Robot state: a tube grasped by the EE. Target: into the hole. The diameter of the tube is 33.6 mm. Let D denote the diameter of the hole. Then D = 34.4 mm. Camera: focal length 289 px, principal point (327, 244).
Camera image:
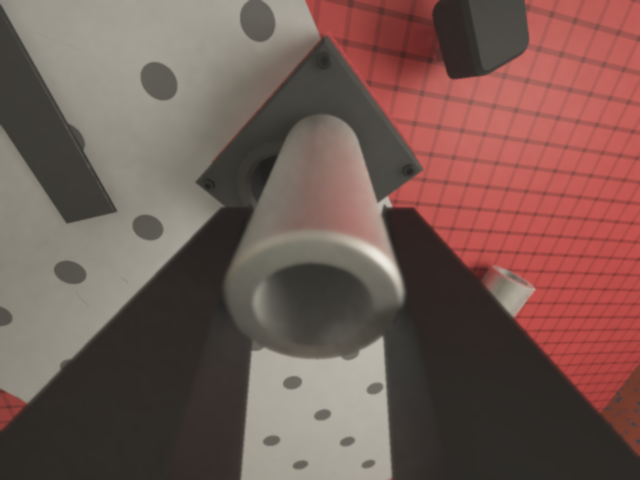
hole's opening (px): (284, 190)
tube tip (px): (321, 155)
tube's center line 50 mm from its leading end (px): (319, 208)
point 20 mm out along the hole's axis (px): (277, 211)
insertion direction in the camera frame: [0.03, -0.59, 0.80]
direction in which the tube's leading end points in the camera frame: [0.00, -0.57, 0.82]
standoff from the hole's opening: 3 mm
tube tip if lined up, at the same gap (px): (283, 193)
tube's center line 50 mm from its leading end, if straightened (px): (314, 212)
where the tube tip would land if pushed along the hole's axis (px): (322, 152)
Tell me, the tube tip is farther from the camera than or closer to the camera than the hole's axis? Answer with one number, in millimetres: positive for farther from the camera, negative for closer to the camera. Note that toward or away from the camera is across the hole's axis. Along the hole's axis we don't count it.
-23
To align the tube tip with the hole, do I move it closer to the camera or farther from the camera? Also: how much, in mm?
farther, 23 mm
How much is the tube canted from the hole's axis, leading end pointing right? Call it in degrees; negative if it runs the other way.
-1
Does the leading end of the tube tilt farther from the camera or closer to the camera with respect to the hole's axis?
farther
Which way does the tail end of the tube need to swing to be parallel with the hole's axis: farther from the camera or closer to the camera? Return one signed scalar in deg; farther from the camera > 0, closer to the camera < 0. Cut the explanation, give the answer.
2
